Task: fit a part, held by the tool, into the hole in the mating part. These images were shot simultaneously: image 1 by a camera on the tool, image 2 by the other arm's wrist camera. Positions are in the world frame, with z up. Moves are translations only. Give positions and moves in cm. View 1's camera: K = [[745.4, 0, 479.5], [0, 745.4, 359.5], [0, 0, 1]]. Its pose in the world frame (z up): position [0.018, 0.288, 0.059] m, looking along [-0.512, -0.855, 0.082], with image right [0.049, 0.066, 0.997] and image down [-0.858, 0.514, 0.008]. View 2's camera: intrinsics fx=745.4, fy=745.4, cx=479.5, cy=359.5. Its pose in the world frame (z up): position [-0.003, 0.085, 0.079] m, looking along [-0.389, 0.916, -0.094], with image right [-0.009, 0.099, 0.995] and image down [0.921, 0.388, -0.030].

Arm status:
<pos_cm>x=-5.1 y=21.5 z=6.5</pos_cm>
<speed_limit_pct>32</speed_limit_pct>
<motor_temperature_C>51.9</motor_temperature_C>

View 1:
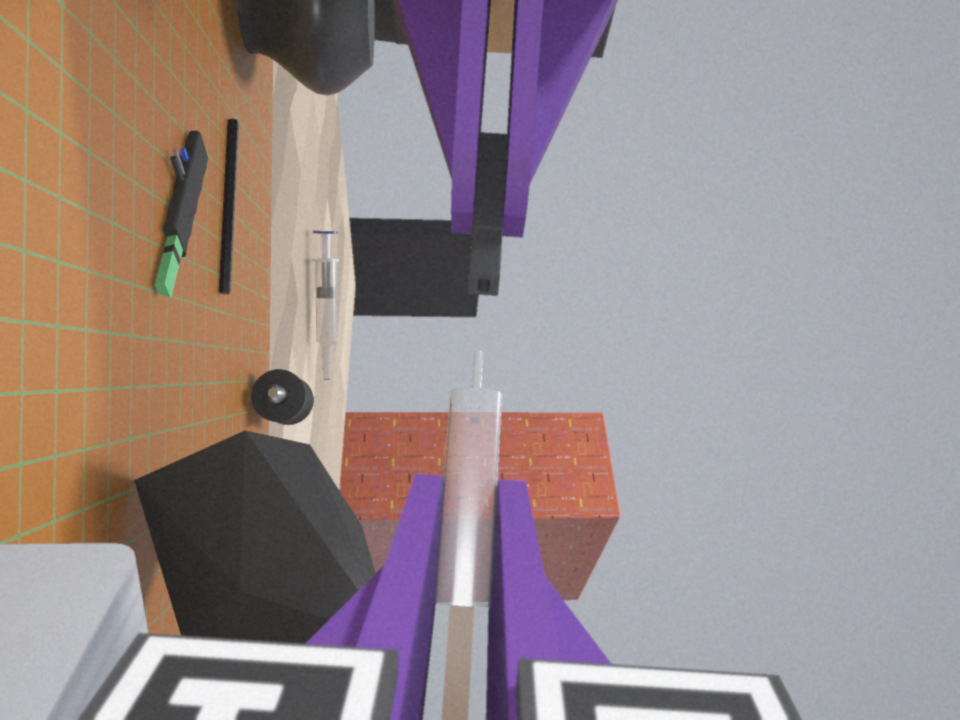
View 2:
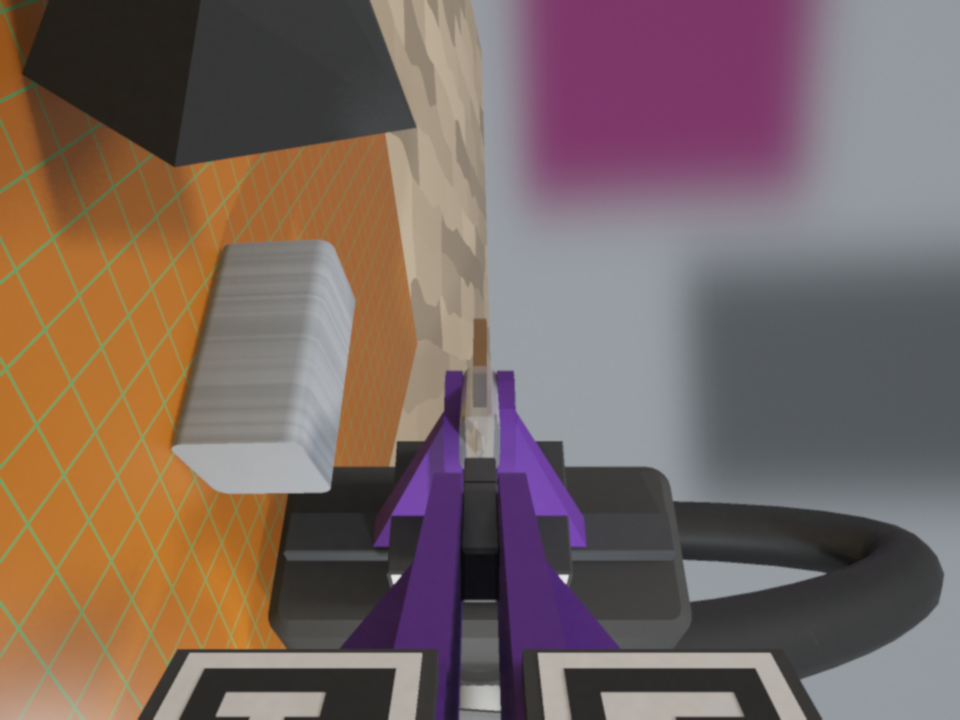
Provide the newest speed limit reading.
32%
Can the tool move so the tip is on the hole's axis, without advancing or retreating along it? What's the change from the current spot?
x=-0.2 y=-0.2 z=0.0
